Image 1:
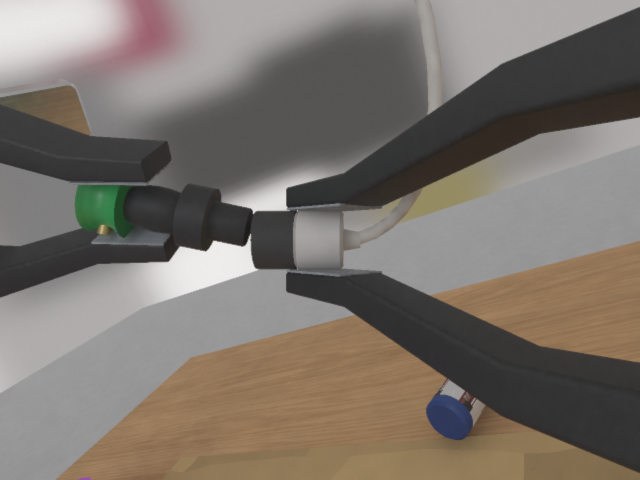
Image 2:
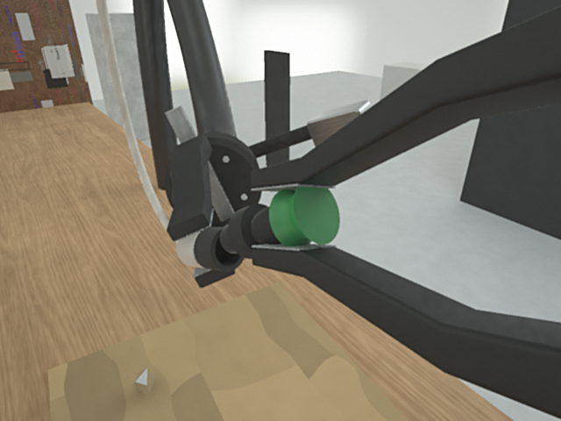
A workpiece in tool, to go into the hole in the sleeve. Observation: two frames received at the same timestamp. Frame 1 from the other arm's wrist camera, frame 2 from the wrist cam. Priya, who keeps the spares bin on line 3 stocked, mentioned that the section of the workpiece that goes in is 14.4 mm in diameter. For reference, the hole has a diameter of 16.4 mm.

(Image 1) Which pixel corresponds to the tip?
[248, 227]
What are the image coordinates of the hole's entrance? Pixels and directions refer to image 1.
[257, 240]
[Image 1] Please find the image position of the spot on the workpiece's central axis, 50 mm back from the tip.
[113, 200]
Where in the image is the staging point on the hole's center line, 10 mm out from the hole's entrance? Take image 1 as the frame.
[230, 240]
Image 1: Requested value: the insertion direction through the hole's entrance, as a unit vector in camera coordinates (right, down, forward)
[1.00, 0.00, -0.08]
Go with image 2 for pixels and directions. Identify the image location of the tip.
[232, 239]
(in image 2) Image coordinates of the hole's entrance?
[229, 249]
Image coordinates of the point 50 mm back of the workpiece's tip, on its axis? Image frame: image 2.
[305, 215]
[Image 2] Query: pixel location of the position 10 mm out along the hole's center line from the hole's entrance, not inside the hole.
[242, 250]
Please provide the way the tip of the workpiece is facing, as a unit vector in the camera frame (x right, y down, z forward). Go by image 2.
[-0.66, 0.24, 0.71]
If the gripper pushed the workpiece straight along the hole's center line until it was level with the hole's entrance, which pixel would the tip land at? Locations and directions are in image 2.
[228, 238]
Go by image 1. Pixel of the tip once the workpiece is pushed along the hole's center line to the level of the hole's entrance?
[255, 227]
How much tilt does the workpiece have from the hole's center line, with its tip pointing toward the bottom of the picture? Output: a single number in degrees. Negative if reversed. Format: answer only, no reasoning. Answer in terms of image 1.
12
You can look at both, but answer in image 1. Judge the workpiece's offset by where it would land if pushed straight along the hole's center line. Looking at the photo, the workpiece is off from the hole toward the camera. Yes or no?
Yes
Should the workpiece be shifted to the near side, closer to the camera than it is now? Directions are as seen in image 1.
No
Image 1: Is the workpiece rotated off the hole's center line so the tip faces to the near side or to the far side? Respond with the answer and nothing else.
far side
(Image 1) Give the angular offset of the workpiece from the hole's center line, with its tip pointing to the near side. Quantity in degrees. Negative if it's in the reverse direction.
-4
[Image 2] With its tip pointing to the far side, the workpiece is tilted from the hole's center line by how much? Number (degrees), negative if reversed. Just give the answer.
4
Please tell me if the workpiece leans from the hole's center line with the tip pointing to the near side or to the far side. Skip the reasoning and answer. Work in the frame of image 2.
far side
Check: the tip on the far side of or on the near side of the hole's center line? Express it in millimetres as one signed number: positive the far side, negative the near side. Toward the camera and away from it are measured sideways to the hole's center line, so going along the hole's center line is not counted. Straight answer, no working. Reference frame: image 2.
-0.6
